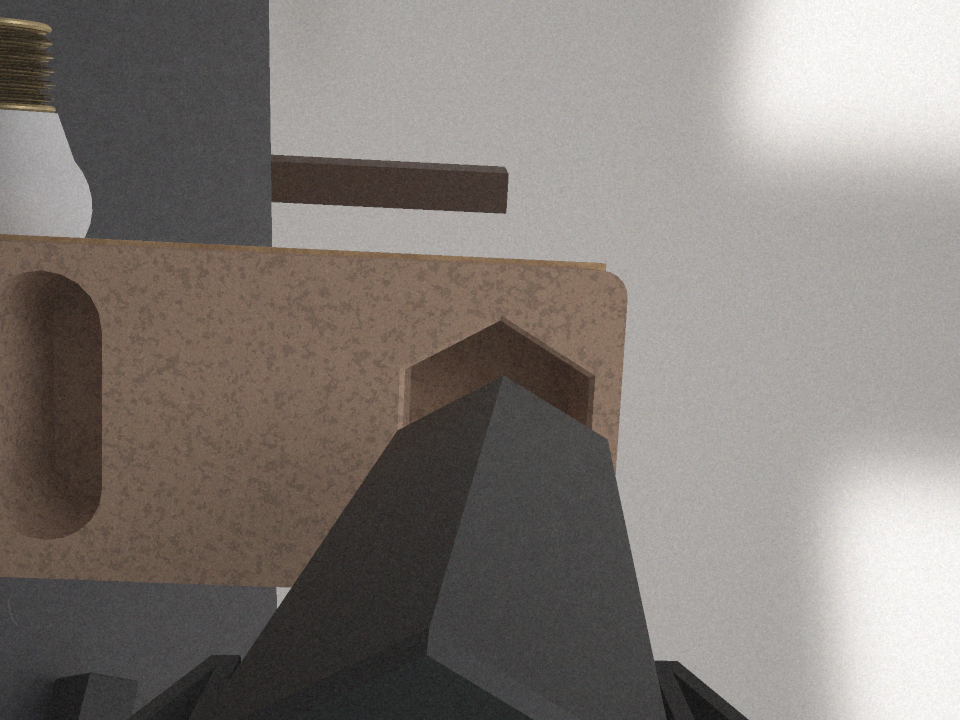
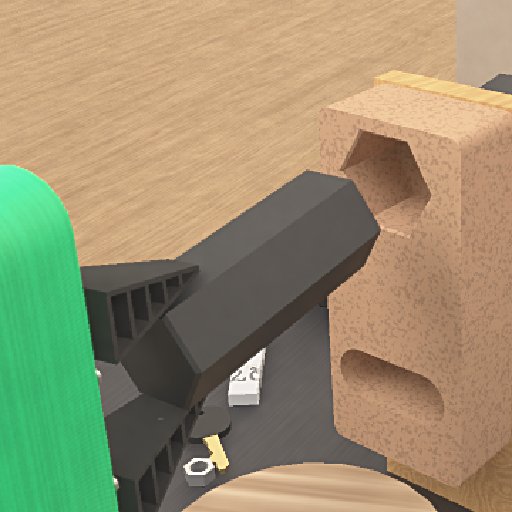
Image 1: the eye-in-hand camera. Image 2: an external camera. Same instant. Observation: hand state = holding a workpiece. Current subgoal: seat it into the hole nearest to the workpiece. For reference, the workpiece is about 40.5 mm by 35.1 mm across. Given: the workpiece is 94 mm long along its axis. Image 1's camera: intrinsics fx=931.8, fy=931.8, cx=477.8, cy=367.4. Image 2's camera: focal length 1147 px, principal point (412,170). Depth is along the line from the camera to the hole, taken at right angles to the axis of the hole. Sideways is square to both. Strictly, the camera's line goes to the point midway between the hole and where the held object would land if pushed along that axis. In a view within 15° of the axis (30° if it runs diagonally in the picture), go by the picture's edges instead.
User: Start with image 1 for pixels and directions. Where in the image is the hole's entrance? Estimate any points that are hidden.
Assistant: (495,427)

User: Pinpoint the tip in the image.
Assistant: (500,490)

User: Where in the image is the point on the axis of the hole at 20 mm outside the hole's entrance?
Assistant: (499,447)

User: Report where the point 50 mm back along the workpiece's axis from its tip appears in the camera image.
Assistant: (475,623)

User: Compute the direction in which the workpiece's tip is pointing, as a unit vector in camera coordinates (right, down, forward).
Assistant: [0.08, -0.18, 0.98]

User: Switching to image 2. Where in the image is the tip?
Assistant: (337,216)

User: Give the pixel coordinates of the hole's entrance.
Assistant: (384,183)

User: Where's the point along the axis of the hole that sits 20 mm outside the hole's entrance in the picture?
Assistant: (350,201)

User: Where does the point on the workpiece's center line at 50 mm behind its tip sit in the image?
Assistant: (246,285)

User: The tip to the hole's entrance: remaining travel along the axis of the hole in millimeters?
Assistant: 32.8 mm

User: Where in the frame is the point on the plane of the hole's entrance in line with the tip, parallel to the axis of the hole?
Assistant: (394,187)

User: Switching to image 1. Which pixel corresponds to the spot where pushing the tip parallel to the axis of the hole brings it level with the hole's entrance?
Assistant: (492,449)

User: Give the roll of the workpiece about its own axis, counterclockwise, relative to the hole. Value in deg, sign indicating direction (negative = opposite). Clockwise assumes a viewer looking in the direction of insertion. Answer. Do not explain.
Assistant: 1

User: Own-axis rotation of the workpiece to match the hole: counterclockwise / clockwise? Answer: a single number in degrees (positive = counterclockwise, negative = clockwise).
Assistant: -1

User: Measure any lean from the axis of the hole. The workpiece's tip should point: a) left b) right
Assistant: a

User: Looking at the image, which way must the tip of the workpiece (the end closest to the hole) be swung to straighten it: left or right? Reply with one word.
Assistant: left

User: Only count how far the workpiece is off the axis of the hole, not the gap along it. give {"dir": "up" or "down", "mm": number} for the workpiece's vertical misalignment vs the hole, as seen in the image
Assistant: {"dir": "down", "mm": 4.7}

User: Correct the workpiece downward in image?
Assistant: No

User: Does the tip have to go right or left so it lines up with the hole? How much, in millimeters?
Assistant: right, 0.5 mm

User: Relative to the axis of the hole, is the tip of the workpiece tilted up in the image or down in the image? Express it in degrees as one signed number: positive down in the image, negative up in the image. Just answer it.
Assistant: -3

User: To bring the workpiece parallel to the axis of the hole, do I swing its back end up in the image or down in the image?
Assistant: up
